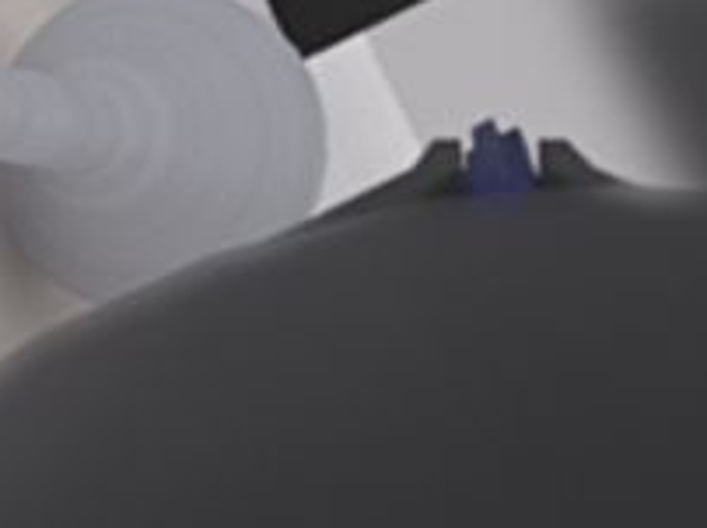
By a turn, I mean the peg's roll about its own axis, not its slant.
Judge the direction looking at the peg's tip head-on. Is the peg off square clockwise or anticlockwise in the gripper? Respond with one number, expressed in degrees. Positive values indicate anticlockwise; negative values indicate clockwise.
-27
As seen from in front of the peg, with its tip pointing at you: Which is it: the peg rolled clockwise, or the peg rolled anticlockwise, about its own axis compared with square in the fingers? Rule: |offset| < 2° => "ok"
clockwise
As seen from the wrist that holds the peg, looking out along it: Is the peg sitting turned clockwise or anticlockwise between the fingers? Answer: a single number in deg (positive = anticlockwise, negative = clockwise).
27
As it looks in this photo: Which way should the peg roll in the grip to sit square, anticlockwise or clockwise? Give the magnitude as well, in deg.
clockwise, 27°
